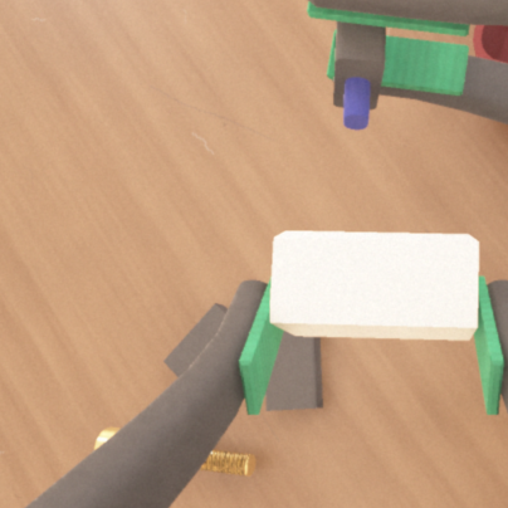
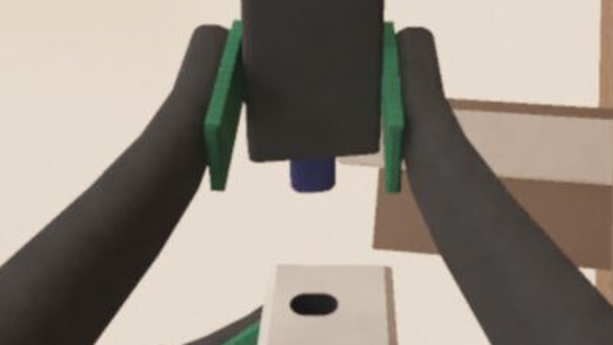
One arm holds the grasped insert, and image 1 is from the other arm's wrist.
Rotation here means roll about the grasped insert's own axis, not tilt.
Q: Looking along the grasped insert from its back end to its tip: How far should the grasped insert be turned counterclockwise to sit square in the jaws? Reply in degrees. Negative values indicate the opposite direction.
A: -9.7
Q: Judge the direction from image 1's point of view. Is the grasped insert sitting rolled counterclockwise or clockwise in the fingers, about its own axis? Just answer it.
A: clockwise
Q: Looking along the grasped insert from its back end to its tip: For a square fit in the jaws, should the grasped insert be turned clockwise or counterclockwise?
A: clockwise
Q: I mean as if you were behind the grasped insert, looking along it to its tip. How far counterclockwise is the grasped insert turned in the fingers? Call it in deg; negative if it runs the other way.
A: 9.7
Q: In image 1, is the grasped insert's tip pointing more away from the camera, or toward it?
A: toward
